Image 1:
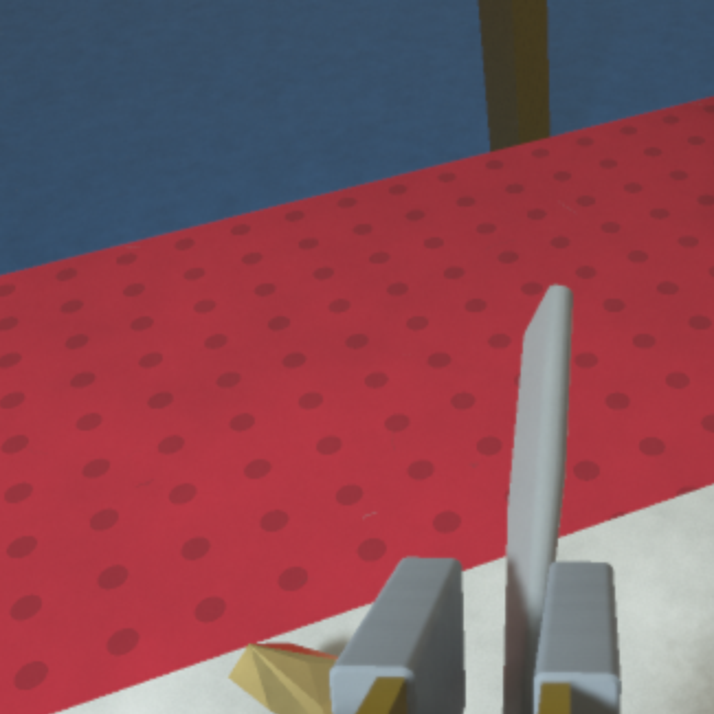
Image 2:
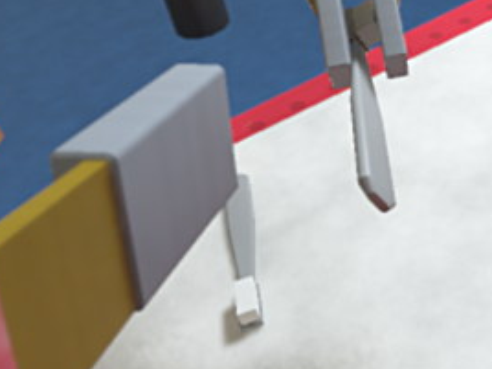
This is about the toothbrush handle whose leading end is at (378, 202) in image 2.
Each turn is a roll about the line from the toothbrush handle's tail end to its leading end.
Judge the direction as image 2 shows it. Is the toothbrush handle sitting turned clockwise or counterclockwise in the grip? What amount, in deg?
counterclockwise, 25°

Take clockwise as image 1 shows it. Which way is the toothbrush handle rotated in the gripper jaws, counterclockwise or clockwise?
clockwise

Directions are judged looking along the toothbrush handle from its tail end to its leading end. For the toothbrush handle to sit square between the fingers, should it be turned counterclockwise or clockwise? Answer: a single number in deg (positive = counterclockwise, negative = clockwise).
25

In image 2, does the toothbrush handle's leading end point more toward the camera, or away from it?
toward
